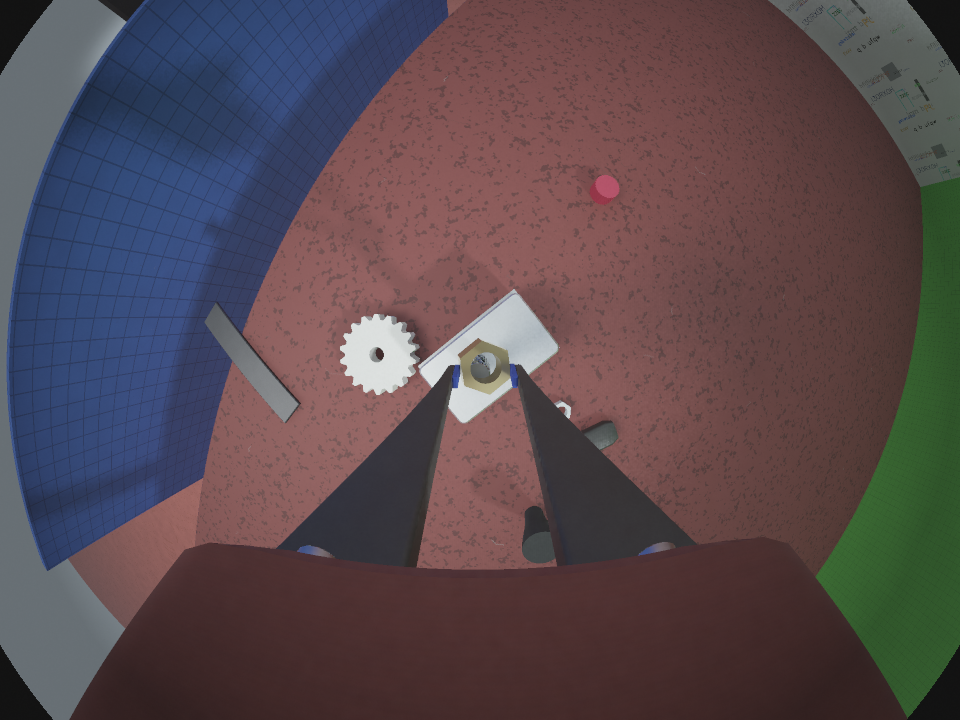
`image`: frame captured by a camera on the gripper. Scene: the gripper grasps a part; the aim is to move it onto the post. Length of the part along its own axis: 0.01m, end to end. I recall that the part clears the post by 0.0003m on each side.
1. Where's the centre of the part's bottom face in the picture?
[481, 363]
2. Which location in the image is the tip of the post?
[477, 376]
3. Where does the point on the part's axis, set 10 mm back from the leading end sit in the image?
[486, 368]
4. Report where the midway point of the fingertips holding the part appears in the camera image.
[484, 368]
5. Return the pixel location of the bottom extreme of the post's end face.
[477, 389]
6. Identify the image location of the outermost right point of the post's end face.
[490, 376]
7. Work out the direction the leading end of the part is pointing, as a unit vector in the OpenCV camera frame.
[-0.17, -0.17, 0.97]
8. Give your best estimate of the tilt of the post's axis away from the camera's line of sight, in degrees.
8°
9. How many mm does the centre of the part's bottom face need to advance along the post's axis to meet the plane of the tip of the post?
Unclear when looking along the axis: about 0 to 12 mm. A side view would settle it.
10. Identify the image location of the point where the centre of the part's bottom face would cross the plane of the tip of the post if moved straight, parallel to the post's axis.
[481, 363]
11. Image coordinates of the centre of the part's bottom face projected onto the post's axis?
[477, 376]
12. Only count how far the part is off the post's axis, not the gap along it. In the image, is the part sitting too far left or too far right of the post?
Right
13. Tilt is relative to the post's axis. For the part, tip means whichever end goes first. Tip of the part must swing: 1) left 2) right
2
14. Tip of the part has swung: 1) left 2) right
1
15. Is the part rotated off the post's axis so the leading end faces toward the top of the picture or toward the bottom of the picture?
up
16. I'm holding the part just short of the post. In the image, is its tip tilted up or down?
Up
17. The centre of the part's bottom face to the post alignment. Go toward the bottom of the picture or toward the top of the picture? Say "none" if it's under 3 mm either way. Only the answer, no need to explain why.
down
